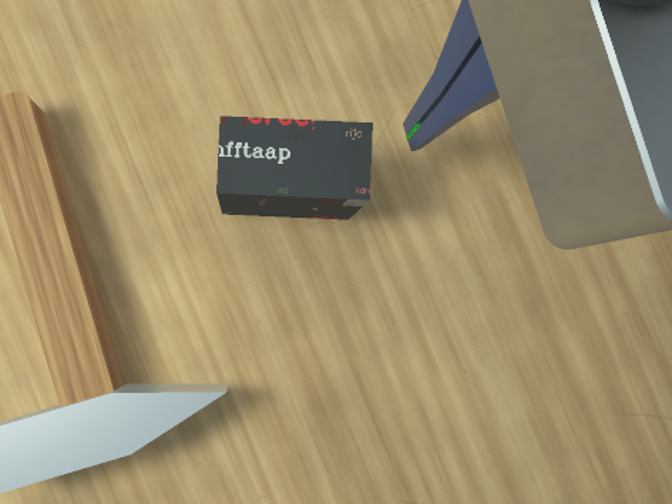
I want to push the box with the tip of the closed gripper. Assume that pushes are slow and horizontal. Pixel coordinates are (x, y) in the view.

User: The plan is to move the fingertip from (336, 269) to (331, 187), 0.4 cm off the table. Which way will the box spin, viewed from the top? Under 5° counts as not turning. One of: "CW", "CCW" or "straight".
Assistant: CCW

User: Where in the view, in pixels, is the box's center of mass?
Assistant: (290, 173)
